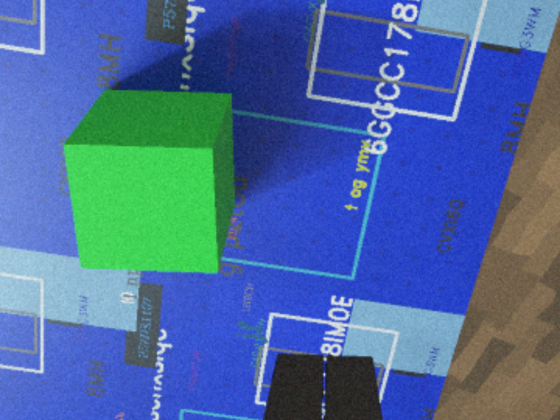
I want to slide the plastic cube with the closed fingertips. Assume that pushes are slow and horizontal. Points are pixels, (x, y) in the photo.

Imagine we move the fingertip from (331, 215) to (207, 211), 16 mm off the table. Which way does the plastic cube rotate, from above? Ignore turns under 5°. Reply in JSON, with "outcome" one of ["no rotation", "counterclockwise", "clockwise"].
{"outcome": "clockwise"}
